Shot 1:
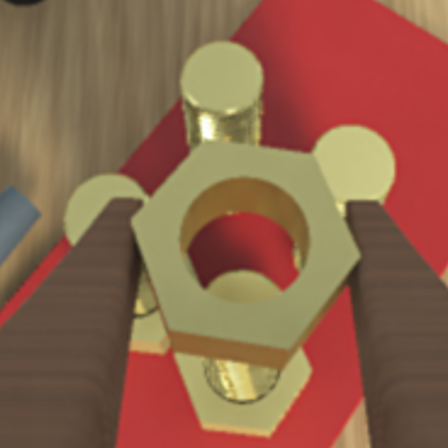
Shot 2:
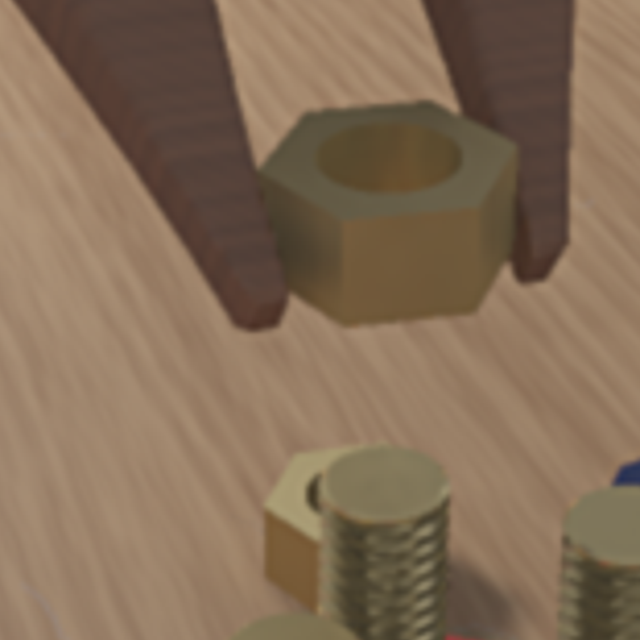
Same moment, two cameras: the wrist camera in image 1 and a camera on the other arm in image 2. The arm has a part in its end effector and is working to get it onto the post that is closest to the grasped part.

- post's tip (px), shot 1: [242, 314]
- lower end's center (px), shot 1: [242, 268]
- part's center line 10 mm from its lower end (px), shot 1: [244, 246]
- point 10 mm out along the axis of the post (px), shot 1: [242, 301]
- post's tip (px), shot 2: [384, 480]
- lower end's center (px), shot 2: [388, 262]
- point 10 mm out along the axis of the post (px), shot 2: [385, 407]
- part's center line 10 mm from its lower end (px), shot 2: [388, 185]
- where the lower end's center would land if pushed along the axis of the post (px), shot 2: [385, 481]
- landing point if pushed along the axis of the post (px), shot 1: [242, 313]
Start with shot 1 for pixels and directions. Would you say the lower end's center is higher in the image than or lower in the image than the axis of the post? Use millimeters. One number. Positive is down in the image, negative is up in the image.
-0.2
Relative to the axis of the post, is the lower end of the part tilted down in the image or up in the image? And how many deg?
down, 2°
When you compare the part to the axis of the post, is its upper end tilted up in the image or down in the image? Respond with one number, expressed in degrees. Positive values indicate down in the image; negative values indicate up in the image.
-2
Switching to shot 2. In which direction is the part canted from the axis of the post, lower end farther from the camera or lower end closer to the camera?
farther
